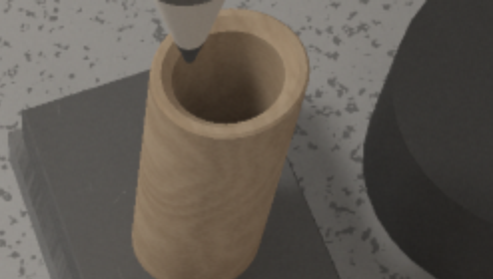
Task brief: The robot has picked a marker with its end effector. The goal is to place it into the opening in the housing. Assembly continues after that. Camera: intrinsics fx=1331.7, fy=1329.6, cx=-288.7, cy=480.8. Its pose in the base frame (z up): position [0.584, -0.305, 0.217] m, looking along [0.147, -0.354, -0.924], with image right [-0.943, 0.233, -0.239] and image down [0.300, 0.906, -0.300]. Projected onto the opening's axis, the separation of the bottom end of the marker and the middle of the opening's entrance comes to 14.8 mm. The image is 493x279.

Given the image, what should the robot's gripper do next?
Swing the marker's back end 3 degrees right and 10 degrees away from the camera, pivoting on its bottom. Shift the marker 4.7 mm right and 8.8 mm away from the camera. Then guide it straight in.

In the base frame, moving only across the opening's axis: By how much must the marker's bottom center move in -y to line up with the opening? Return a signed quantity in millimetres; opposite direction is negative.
+5.5

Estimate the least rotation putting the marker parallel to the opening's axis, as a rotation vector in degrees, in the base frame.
[7, -7, 0]

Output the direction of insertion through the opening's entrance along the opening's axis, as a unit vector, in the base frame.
[0.00, 0.00, -1.00]

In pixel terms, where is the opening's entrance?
(229, 70)

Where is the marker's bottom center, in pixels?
(189, 58)

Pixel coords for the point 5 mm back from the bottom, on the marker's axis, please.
(190, 38)

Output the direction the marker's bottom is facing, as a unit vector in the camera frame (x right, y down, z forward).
[0.33, 0.14, 0.93]

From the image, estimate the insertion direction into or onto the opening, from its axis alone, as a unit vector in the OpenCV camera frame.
[0.24, 0.30, 0.92]

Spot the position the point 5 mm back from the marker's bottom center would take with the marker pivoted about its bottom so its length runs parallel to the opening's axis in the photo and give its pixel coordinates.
(194, 31)

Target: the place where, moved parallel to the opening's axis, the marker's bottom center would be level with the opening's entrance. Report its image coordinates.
(178, 128)
